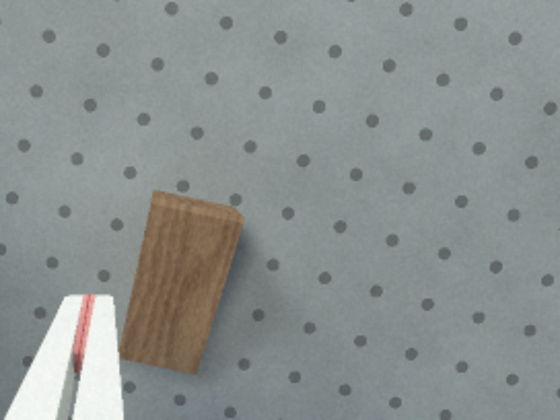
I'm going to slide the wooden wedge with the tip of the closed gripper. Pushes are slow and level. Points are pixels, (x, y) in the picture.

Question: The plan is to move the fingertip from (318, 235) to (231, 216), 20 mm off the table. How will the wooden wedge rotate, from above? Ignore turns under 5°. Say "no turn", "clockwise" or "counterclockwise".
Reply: counterclockwise
